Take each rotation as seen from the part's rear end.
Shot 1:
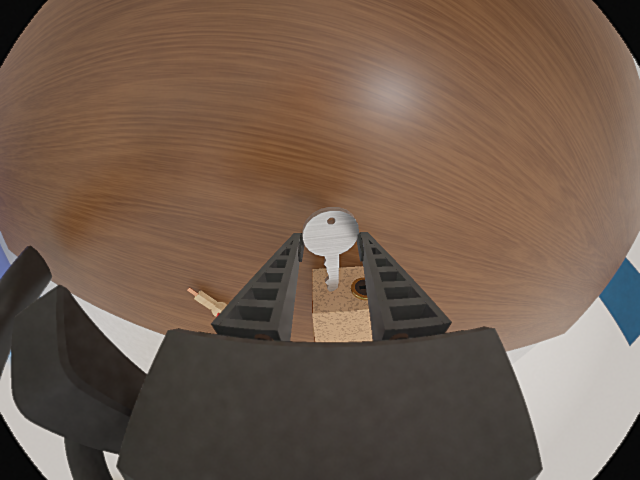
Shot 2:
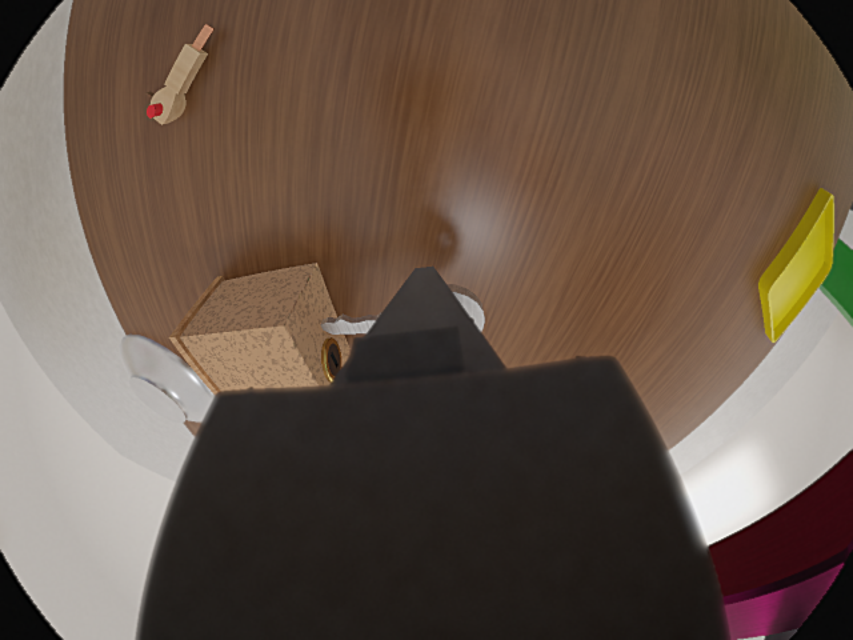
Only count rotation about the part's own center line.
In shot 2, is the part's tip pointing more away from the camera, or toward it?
Away

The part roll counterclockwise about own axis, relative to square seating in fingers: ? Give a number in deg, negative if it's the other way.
+9
